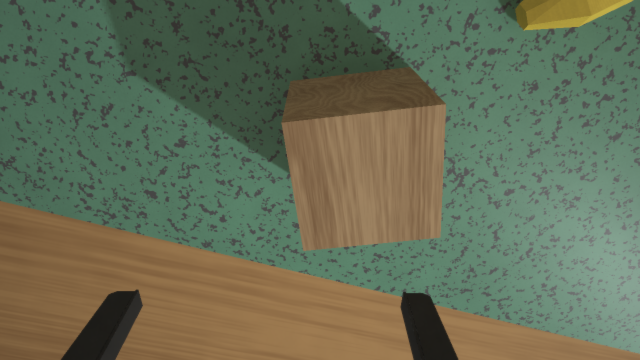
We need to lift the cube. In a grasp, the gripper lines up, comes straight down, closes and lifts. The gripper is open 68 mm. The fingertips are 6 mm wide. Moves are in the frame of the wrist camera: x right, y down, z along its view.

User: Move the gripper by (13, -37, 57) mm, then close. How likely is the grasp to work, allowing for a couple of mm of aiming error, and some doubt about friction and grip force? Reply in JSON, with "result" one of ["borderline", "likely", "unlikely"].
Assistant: {"result": "unlikely"}
